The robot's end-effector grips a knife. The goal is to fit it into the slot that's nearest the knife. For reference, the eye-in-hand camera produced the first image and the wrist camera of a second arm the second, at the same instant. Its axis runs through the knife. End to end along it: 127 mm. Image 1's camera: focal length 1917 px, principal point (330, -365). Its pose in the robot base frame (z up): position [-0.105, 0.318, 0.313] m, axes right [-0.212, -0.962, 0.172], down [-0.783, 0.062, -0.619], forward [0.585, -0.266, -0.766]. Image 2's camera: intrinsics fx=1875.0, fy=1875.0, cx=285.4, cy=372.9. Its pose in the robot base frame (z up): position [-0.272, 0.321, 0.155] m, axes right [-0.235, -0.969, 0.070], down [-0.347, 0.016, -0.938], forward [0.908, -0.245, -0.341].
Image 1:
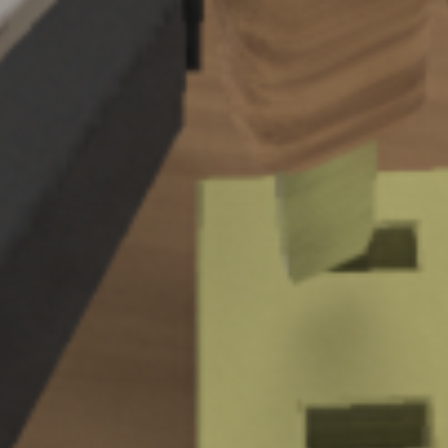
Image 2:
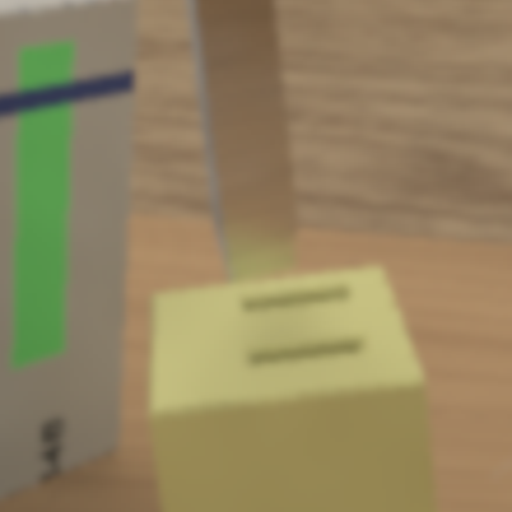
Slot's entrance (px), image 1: (358, 248)
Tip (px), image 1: (327, 265)
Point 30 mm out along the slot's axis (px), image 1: (361, 154)
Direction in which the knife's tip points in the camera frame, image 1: [0.00, 0.62, 0.78]
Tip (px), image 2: (262, 274)
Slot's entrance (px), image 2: (294, 297)
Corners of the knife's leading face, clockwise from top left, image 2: (229, 282), (291, 266), (295, 267), (233, 283)
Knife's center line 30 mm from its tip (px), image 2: (238, 64)
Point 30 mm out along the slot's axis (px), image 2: (272, 92)
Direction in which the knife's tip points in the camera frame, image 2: [0.11, 0.93, 0.35]
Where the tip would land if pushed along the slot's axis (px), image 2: (266, 309)
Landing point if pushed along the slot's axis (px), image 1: (327, 279)
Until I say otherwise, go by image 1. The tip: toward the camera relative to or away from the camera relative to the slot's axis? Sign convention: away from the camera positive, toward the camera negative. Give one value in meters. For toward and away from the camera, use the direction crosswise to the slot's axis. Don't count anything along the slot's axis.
-0.004
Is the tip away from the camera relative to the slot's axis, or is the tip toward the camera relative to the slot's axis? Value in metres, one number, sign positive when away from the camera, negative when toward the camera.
-0.004
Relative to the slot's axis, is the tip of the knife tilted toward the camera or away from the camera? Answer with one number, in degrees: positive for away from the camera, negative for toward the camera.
0
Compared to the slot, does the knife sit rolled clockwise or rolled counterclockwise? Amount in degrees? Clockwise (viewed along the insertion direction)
Counterclockwise, 24 deg
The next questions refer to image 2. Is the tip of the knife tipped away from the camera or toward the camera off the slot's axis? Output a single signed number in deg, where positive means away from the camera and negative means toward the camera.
0
